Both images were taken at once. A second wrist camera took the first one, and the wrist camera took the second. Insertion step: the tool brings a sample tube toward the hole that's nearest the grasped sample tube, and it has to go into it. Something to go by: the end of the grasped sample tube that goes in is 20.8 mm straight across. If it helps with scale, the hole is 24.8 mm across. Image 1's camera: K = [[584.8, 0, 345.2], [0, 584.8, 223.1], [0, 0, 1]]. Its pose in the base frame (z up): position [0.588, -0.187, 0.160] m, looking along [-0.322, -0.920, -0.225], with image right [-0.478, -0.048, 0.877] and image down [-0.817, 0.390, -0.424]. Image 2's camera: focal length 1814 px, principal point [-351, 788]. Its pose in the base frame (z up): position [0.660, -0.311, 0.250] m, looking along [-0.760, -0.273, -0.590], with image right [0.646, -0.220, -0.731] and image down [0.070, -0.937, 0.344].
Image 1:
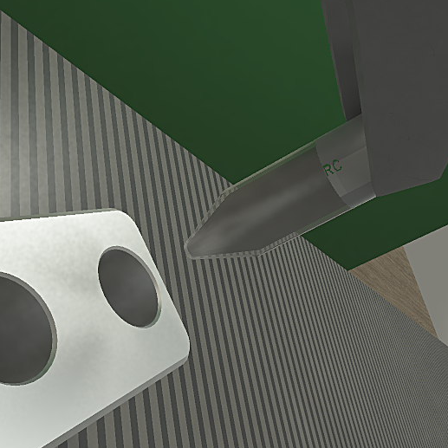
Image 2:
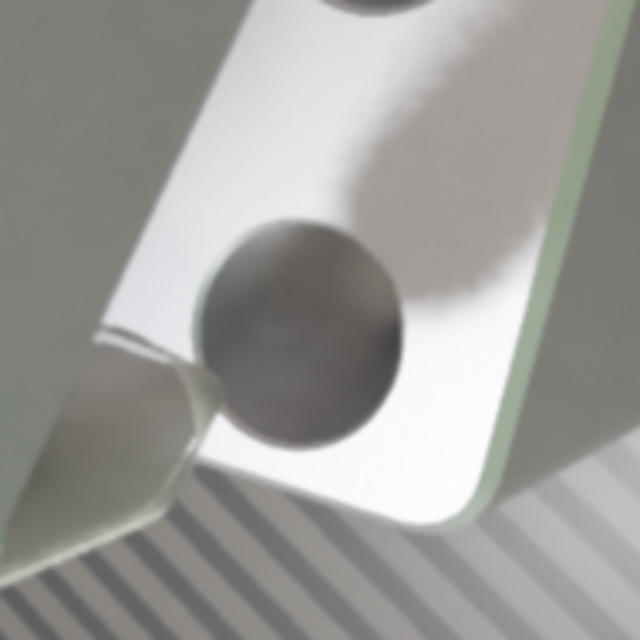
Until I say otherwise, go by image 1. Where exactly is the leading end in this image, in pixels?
[189, 251]
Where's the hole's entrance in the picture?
[131, 286]
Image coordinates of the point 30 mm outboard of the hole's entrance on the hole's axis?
[216, 243]
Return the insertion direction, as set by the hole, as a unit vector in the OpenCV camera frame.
[-0.88, 0.42, 0.23]
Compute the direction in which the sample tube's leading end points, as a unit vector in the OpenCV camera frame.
[-0.86, 0.44, 0.25]
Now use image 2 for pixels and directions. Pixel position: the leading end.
[201, 394]
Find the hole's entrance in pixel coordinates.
[293, 337]
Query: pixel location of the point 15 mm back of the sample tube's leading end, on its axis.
[122, 422]
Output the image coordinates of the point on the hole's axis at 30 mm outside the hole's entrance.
[141, 394]
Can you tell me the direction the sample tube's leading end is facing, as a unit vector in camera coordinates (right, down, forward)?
[0.72, -0.32, 0.61]
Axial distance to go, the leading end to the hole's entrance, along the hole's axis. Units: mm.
20.9 mm
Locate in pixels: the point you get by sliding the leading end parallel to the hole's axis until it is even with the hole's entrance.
[304, 354]
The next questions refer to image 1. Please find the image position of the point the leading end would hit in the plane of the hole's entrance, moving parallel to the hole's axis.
[132, 280]
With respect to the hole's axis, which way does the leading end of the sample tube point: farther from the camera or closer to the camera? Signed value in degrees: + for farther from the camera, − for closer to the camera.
+2
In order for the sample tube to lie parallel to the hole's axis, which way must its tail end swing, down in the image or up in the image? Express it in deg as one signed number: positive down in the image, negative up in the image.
+1
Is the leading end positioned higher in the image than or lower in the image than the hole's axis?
Higher
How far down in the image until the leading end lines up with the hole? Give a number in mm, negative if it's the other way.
+1.5
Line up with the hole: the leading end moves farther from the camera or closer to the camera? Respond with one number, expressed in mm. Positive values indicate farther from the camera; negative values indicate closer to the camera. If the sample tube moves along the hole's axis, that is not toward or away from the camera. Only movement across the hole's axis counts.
-1.7
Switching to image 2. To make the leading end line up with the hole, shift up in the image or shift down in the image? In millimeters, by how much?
2.2 mm up
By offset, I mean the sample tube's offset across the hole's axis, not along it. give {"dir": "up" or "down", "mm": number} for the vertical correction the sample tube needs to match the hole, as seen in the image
{"dir": "up", "mm": 2.2}
